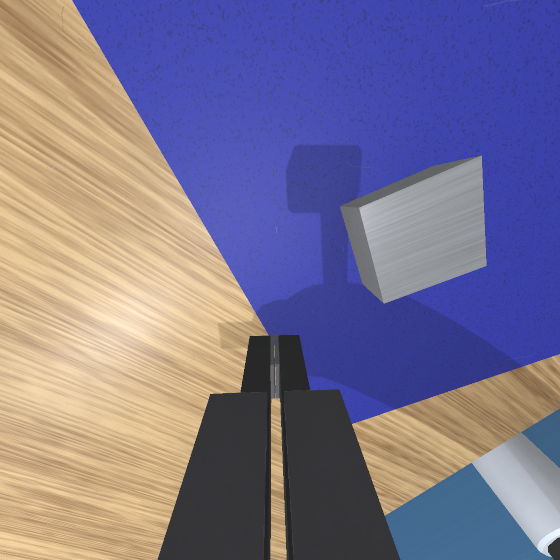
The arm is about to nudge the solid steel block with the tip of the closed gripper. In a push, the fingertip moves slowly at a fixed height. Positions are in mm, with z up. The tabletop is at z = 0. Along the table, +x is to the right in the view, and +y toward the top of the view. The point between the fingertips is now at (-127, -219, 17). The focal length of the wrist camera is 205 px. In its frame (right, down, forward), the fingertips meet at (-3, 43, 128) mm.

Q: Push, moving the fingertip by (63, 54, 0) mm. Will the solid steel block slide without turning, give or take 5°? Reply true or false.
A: false
